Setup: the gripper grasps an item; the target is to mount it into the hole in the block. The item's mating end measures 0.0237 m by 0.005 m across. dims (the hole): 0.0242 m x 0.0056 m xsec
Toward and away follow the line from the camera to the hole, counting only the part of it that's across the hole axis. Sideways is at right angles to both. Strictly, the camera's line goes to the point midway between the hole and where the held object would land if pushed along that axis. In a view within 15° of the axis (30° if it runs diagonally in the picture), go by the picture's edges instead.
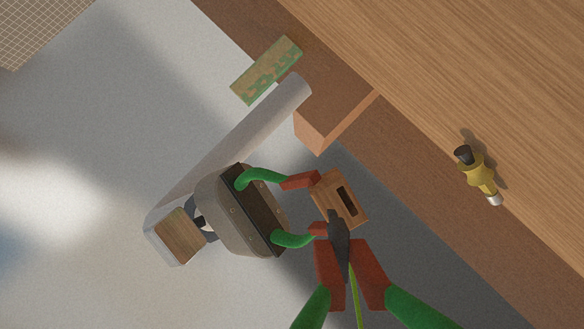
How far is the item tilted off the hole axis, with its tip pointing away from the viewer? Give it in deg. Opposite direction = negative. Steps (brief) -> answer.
If it were straight, the item would be seen about 27° from end-on
It's seen about 20° from end-on
Its back end leans 27 - 20 = 7° toward the viewer, so its tip points away from the viewer
So: 7

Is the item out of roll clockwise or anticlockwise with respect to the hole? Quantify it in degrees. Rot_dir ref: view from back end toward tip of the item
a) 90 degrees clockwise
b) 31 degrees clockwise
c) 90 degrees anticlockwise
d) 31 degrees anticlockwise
b

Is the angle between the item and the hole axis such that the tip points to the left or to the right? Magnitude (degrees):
Right, 1 degree
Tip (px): (330, 226)
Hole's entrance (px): (347, 201)
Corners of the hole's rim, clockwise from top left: (335, 189), (342, 185), (359, 213), (352, 217)
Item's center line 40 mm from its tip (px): (339, 255)
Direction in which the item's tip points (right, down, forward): [0.02, -0.13, 0.99]
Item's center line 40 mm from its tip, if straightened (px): (345, 262)
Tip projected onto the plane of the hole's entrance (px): (323, 210)
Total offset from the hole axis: 17.4 mm
